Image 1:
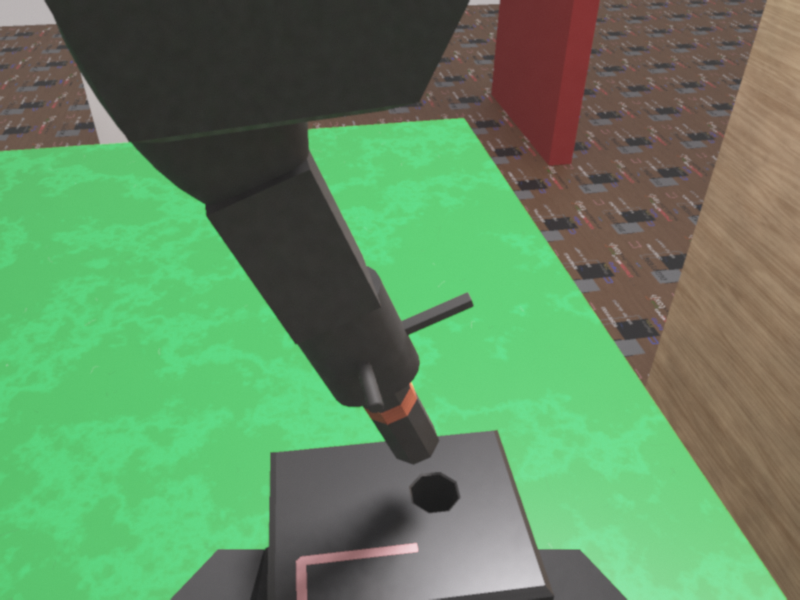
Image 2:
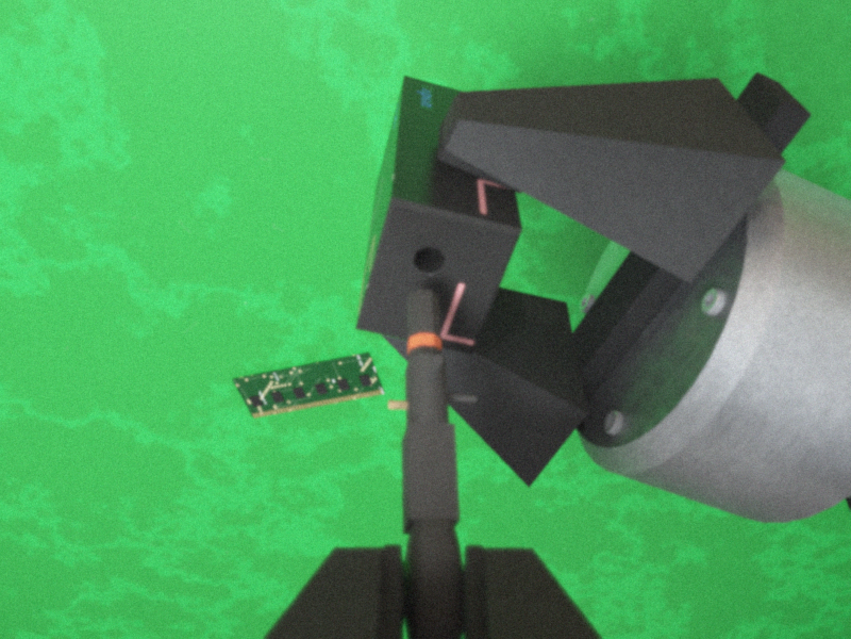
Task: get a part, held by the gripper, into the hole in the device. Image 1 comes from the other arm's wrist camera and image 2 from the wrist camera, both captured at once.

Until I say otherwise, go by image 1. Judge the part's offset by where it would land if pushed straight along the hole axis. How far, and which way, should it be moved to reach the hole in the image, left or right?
2 mm right

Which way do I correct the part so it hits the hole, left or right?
right

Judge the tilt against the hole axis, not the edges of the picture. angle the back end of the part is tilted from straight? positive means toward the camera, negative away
+12°

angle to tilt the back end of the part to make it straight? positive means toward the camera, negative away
-12°

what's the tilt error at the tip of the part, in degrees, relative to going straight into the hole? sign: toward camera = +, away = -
-12°

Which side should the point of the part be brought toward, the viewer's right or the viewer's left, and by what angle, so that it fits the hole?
The viewer's left, 18°
